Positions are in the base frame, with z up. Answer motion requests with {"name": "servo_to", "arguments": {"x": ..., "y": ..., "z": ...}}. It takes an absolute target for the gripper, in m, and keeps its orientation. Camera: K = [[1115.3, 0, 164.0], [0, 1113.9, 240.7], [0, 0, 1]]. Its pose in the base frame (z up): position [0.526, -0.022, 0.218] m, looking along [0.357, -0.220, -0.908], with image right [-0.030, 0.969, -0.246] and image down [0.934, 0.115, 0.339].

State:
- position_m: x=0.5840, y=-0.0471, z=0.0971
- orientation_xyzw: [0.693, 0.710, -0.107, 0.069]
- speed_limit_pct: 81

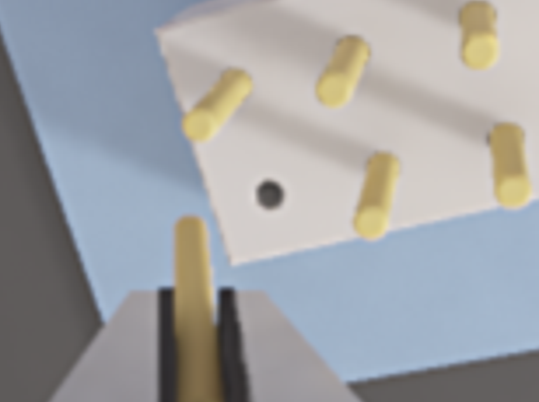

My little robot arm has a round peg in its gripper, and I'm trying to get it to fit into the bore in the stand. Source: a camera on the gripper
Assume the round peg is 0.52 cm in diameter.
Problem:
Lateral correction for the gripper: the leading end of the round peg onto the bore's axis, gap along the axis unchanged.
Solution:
{"name": "servo_to", "arguments": {"x": 0.5878, "y": -0.0400, "z": 0.0971}}
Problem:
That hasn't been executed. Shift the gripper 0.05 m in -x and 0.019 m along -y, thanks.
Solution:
{"name": "servo_to", "arguments": {"x": 0.5340, "y": -0.0661, "z": 0.0971}}
